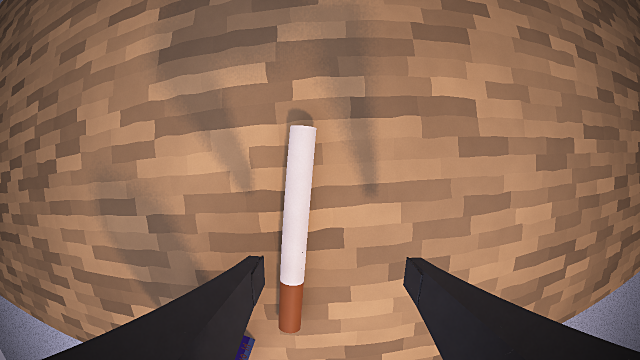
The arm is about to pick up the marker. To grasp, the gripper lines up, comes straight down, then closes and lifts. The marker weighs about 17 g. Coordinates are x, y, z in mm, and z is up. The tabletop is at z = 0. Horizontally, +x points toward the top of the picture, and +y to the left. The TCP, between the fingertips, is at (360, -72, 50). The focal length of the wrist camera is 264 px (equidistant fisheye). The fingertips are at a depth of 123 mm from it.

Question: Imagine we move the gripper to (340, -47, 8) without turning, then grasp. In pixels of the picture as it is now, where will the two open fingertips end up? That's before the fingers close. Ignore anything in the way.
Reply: (243, 269) and (346, 274)

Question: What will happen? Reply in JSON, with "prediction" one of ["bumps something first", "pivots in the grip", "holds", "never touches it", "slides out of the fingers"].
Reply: {"prediction": "holds"}

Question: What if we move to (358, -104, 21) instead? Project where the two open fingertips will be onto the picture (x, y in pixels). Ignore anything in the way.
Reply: (328, 254) and (438, 251)

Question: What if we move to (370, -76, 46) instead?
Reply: (272, 249) and (410, 249)

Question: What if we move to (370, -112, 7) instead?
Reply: (340, 228) and (442, 227)

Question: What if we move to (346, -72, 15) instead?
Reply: (277, 267) and (386, 268)
